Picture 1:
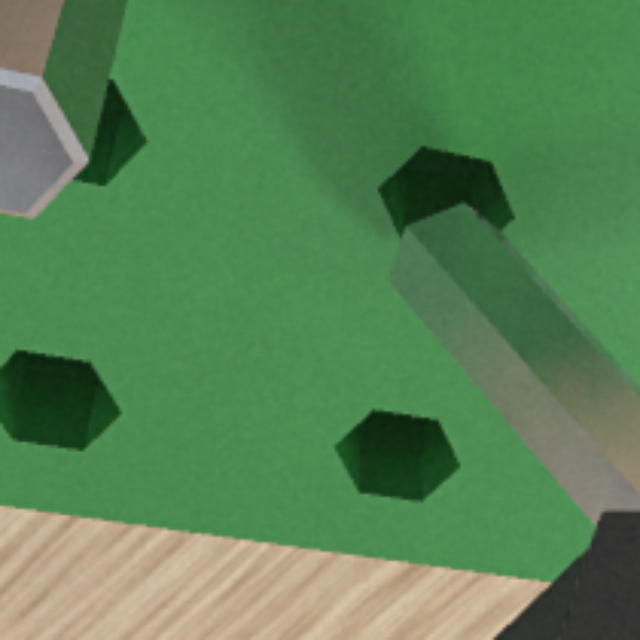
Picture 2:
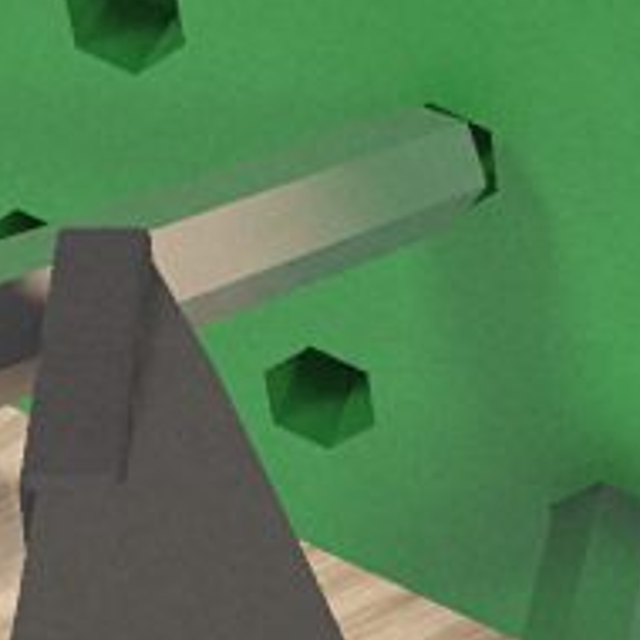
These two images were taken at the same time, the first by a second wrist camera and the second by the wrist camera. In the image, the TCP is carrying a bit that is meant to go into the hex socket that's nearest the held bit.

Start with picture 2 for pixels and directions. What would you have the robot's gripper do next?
Tilt the bit's back end 29 degrees right, pivoting on its tip. Twist it 21 degrees clockwise, as seen from its back end. Shift the bit 2.0 mm away from the camera. Then guide it straight in.
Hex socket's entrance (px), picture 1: (447, 203)
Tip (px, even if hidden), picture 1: (441, 252)
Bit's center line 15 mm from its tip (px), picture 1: (546, 371)
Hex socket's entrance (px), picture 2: (437, 162)
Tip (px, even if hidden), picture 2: (439, 164)
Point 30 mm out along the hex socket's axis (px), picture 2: (349, 386)
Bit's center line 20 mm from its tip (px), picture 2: (256, 230)
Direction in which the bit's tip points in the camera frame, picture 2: [0.63, -0.30, 0.71]
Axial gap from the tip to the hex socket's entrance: 3.6 mm
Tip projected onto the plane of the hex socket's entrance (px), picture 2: (448, 141)
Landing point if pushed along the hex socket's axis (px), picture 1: (442, 226)
